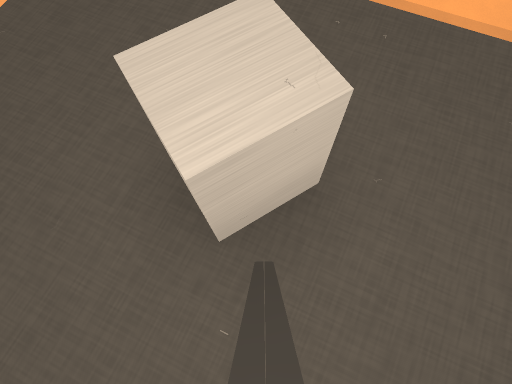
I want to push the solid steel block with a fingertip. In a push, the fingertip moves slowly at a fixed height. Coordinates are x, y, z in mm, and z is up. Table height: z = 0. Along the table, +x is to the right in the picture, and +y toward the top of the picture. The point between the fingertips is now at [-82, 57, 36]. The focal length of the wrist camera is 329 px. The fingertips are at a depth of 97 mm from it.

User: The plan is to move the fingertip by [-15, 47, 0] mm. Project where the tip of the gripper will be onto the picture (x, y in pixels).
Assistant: [221, 133]

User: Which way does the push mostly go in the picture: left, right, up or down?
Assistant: up

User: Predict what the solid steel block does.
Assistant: It slides, and turns clockwise by about 20° (seen from above).

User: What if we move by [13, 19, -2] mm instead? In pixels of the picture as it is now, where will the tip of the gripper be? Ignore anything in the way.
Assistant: [303, 209]

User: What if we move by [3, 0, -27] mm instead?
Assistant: [272, 281]
